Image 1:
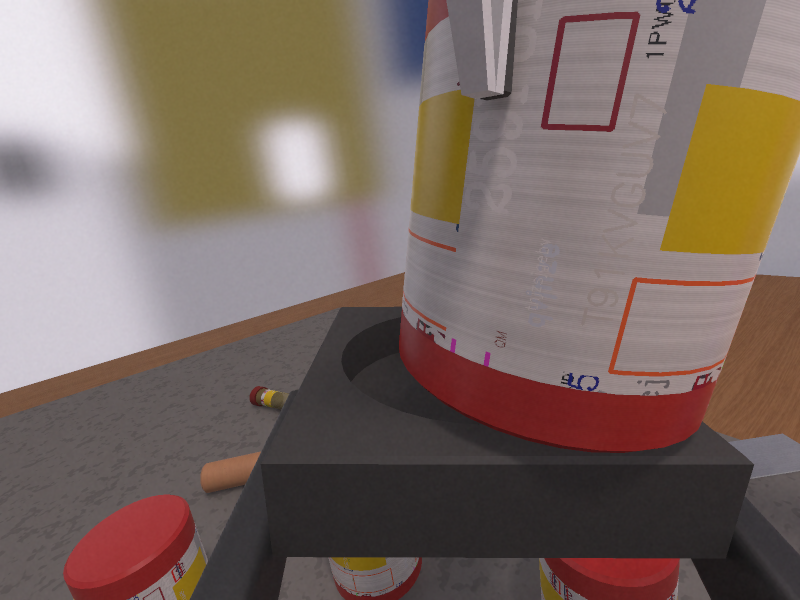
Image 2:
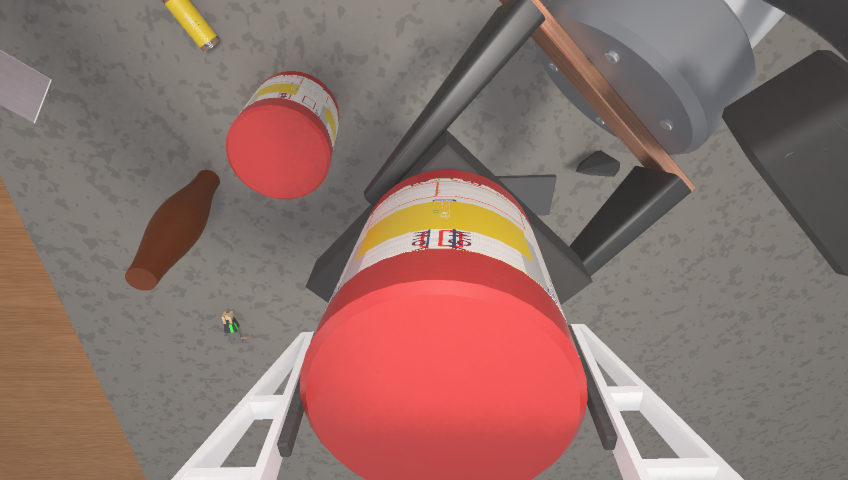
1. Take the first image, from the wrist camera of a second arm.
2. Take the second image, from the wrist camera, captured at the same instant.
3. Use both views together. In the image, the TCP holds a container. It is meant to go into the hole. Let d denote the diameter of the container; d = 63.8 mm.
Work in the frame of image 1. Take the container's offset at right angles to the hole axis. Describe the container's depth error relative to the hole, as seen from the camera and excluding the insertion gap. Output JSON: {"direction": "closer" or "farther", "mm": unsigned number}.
{"direction": "closer", "mm": 9.9}

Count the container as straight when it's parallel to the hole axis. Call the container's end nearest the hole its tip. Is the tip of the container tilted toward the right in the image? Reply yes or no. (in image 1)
no
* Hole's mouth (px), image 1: [462, 351]
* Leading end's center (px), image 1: [533, 364]
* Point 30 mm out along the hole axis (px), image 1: [467, 241]
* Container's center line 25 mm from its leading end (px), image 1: [554, 260]
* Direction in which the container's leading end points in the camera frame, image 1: [-0.08, 0.95, 0.29]
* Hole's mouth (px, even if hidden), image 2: [448, 289]
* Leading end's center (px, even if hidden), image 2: [447, 250]
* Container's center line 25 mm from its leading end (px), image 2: [445, 284]
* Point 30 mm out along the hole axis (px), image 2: [451, 339]
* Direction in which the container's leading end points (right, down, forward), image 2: [0.07, -0.42, 0.90]
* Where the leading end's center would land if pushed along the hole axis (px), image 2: [446, 246]
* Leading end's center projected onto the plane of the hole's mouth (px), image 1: [532, 376]

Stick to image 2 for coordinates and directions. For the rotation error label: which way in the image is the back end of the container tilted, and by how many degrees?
Left, 3°

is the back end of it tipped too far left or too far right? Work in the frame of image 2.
left
